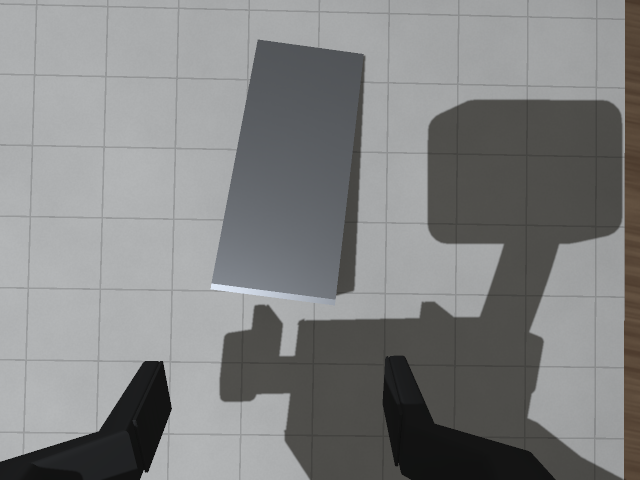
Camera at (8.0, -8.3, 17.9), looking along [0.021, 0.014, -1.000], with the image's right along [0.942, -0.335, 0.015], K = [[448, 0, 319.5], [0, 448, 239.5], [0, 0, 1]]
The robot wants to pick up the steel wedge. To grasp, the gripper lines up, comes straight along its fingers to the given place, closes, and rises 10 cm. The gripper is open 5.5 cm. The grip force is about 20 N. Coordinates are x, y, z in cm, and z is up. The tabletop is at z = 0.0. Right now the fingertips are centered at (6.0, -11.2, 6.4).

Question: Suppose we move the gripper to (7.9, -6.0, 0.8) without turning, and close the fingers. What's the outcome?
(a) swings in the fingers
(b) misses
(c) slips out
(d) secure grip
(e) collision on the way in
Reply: d
